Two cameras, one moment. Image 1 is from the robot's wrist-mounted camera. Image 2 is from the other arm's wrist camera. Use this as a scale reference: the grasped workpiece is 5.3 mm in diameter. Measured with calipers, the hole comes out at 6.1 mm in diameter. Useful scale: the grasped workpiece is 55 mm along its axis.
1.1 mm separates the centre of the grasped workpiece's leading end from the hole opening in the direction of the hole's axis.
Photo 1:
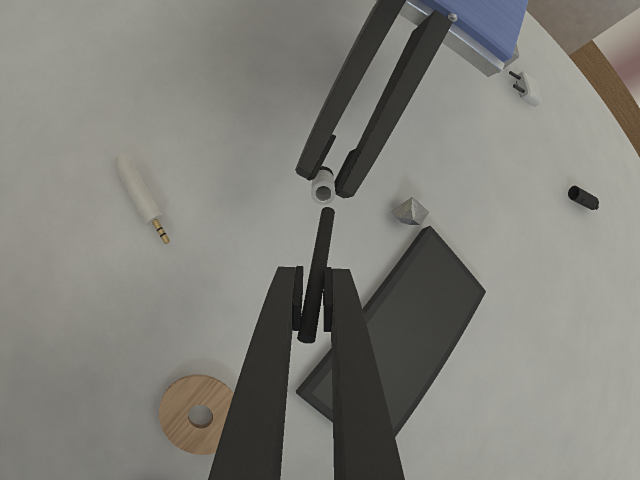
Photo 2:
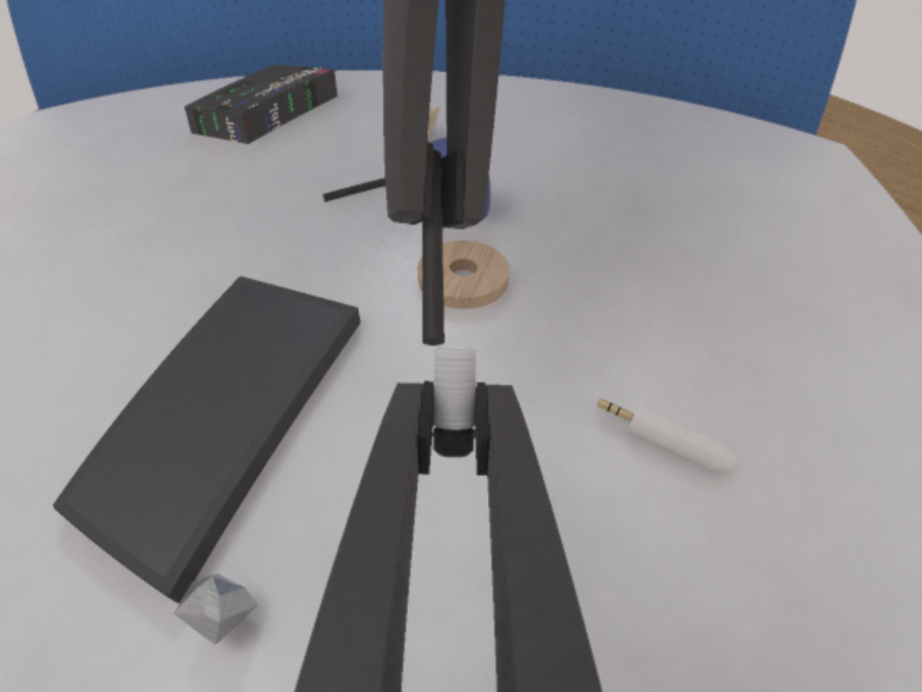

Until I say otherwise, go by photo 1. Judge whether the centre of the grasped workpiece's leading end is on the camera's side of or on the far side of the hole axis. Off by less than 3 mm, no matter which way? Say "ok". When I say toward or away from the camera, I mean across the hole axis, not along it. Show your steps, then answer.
Photo 1: tip at (328, 212), hole at (323, 193)
Photo 2: tip at (433, 342), hole at (455, 348)
Let g be the gap along the axis, d the offset away from photo 1's camera, and s the offset to the right in photo 1
s ≈ 1.6 mm
In photo 1 it looks 7.1 mm out along the axis: 0.34 g + 0.94 d - 0.02 s = 7.1
In photo 2 it looks 1.4 mm out along the axis: 1.0 g + 0.04 d - 0.03 s = 1.4
Solving: g = 1.2 mm, d = 7.2 mm
=> Far side
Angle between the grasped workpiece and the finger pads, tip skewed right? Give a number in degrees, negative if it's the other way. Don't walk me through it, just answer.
+7
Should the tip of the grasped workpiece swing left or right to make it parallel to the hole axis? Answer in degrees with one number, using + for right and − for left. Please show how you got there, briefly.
Tip at (328, 212)
50 mm back along its center line: (308, 325)
If it were straight, that would be at (331, 286)
The difference has a component of 24.9 px left
At about 3.6 px/mm, that's 24.9 / 3.6 = 6.9 mm
Its rear end leans asin(6.9 / 50) = 8° that way, so its tip points right
=> -8
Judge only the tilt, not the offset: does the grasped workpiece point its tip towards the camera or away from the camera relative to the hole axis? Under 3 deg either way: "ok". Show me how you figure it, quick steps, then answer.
If it were straight, the grasped workpiece would be seen about 23° from end-on
It's seen about 42° from end-on
Its rear end leans 42 - 23 = 19° away from the camera, so its tip points towards the camera
=> Towards
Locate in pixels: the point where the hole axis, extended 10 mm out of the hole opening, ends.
(323, 203)
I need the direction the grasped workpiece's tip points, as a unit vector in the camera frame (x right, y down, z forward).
[0.13, -0.72, 0.68]
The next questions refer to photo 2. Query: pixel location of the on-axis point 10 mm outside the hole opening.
(456, 303)
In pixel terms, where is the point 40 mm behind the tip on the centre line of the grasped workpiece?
(432, 198)
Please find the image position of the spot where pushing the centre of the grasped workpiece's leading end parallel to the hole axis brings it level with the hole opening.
(433, 347)
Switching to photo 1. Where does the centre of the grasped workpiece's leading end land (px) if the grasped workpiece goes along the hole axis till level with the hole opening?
(328, 211)
